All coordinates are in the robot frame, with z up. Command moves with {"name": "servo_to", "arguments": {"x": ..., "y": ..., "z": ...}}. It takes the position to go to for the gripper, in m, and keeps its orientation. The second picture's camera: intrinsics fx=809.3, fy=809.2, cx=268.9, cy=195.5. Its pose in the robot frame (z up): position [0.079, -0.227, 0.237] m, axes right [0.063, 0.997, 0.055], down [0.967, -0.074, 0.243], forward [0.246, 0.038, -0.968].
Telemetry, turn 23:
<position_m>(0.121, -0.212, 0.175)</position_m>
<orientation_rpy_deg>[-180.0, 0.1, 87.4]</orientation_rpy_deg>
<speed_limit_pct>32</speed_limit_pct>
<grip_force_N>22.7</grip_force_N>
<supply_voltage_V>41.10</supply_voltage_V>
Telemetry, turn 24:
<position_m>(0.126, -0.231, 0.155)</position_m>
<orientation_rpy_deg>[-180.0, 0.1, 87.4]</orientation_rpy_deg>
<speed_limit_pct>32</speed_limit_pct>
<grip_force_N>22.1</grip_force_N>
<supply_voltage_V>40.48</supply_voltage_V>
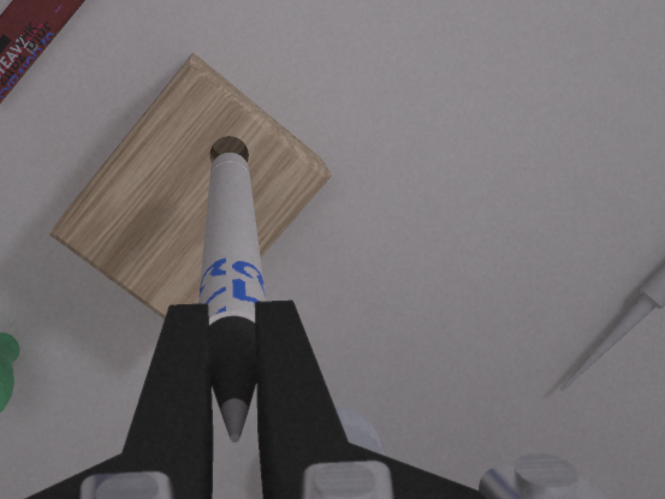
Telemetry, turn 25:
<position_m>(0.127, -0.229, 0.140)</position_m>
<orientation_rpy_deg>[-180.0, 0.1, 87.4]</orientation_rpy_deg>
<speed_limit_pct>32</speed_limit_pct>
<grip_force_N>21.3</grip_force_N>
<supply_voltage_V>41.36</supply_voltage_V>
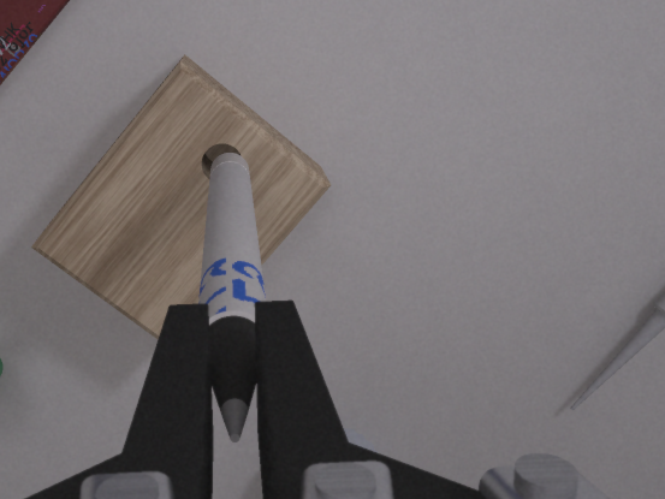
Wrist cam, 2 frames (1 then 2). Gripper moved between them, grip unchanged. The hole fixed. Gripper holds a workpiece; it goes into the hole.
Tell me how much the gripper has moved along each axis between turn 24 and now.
(0.001, 0.002, -0.015)
